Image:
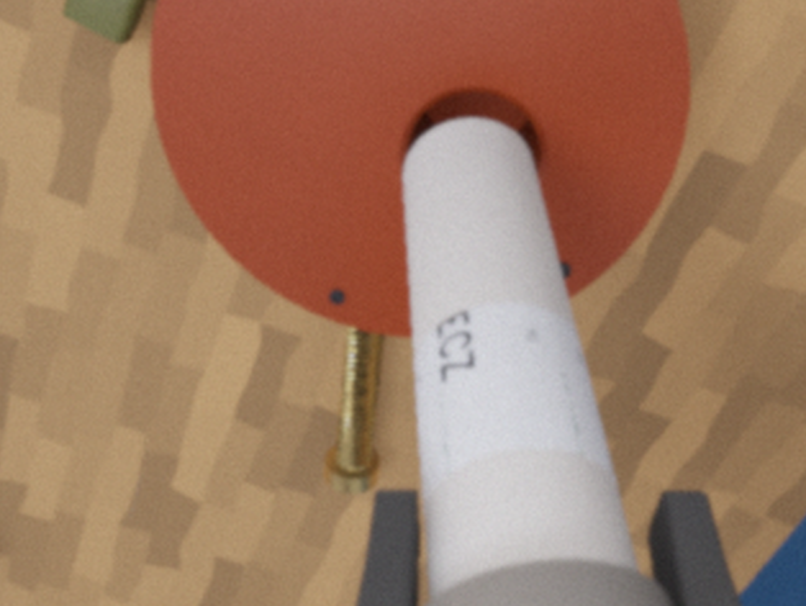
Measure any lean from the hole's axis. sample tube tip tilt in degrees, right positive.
-8
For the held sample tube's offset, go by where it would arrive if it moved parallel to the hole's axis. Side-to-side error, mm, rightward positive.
-1 mm
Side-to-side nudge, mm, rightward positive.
1 mm
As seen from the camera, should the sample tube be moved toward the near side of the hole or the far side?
far
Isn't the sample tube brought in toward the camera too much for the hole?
Yes
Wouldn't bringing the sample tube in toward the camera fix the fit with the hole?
No
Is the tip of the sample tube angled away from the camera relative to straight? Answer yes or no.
no
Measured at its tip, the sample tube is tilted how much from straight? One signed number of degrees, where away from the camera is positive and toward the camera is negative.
-12°
